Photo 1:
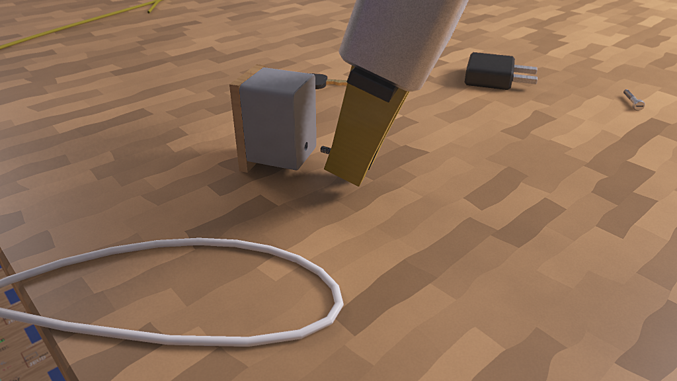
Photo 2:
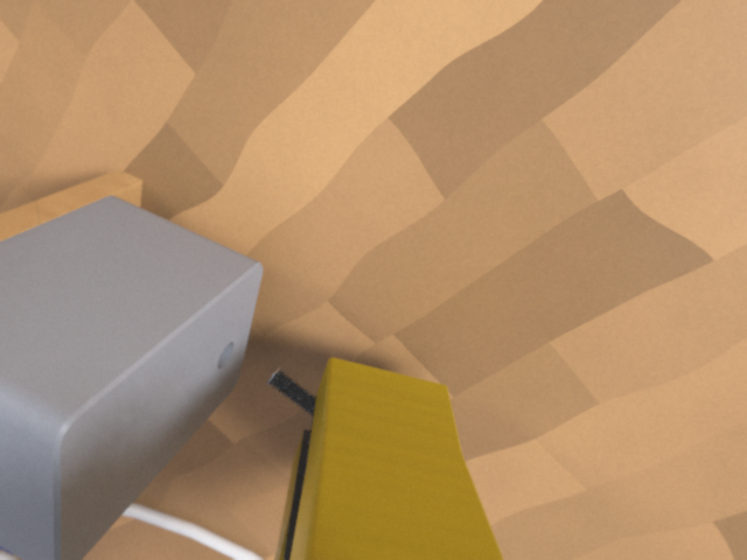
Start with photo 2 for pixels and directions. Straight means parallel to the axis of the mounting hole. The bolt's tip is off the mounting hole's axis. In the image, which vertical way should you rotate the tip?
Down
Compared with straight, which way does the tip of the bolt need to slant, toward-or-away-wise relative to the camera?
Away from the camera
